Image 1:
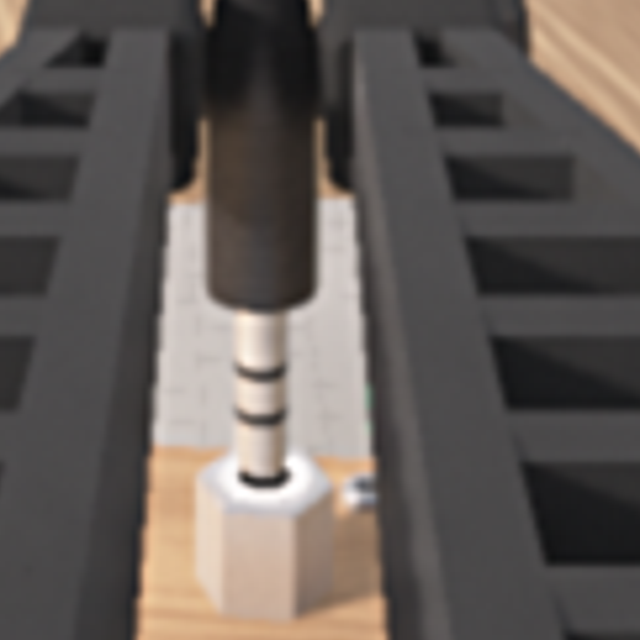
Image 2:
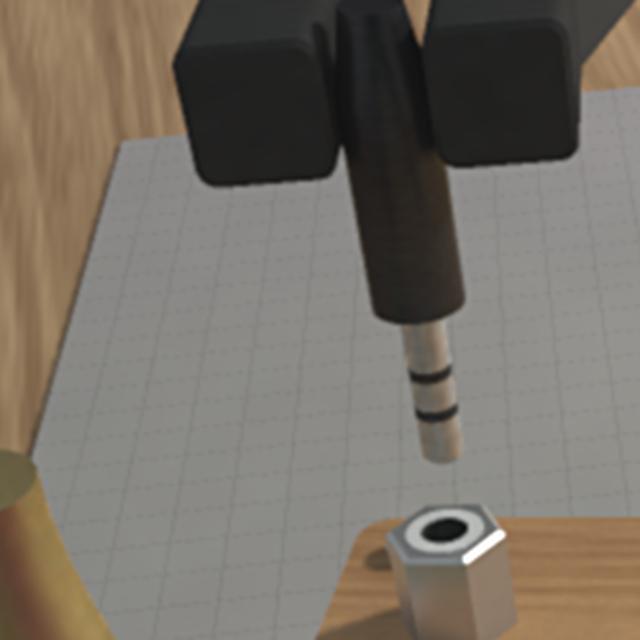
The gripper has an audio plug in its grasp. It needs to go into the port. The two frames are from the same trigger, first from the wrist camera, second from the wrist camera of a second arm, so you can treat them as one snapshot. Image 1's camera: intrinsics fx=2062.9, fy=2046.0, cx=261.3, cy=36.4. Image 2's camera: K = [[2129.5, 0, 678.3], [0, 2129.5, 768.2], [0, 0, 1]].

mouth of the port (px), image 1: [264, 475]
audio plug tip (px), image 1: [261, 466]
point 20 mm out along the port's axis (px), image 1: [265, 226]
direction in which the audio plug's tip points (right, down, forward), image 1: [0.00, 0.93, 0.37]
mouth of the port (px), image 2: [444, 530]
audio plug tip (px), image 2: [444, 456]
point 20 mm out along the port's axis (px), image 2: [407, 309]
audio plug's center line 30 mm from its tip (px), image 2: [386, 105]
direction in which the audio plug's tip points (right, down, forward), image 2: [0.07, 0.77, 0.63]
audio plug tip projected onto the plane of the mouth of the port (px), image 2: [450, 498]
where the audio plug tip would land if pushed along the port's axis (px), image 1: [261, 516]
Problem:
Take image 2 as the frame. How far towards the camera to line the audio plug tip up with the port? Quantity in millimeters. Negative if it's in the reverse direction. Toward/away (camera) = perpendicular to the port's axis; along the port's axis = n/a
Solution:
4.9
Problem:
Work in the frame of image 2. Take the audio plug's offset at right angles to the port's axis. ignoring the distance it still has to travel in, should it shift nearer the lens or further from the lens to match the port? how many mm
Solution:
nearer the lens, 4.9 mm
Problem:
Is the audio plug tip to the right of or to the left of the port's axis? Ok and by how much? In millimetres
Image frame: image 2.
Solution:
right, 0.9 mm
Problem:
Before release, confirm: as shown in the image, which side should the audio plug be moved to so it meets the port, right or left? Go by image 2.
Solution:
Left
